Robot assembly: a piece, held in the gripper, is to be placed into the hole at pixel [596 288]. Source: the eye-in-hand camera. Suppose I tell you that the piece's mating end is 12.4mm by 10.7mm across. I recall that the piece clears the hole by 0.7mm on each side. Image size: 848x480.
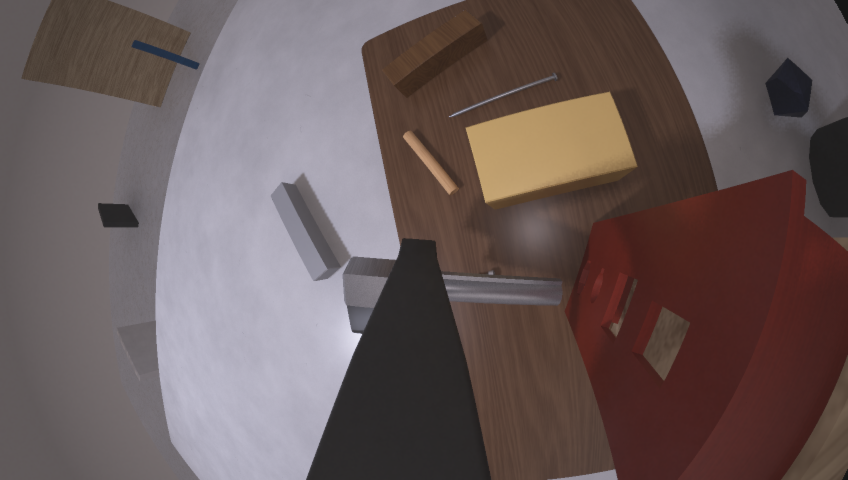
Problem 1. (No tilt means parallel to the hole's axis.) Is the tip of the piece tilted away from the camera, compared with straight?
Yes
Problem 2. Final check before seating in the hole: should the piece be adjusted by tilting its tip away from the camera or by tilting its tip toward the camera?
It should be adjusted by tilting its tip 20.4° toward the camera.
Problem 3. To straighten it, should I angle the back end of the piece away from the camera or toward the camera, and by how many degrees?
Away from the camera, 20.4 degrees
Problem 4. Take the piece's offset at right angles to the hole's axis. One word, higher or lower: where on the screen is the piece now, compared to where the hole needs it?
lower
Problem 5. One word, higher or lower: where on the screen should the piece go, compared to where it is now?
higher
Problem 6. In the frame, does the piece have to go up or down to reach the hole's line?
It has to go up in the frame.
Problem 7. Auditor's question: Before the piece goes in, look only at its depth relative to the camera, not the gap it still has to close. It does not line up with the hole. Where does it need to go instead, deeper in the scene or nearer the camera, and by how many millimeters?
Nearer the camera, 19.5 mm
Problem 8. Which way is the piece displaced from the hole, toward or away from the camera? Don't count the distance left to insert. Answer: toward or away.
away
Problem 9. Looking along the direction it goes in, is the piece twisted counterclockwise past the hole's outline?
No.
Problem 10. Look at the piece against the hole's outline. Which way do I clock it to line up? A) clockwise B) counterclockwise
B
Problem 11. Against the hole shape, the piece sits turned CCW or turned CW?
CW
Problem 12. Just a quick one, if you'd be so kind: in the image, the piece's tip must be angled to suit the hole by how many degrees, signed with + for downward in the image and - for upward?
+13.8°
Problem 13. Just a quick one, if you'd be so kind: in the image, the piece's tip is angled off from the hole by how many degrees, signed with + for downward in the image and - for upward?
-13.8°
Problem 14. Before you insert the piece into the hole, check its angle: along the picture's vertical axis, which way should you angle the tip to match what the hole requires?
Down
